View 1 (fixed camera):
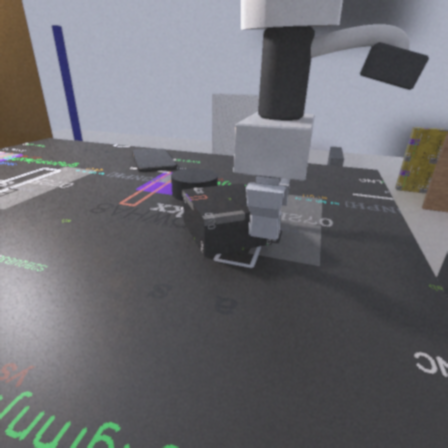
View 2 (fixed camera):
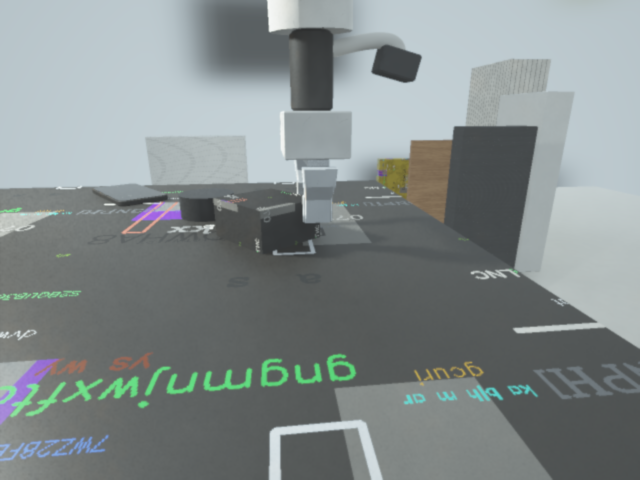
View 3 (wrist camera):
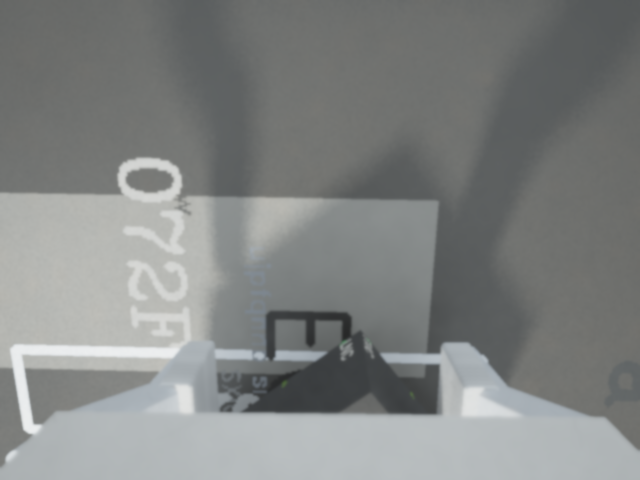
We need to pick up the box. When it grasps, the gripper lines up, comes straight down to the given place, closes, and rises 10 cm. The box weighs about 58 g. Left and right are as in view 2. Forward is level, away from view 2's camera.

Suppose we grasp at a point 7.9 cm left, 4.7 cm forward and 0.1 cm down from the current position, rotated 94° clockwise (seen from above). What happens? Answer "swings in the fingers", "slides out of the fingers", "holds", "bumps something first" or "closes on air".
bumps something first
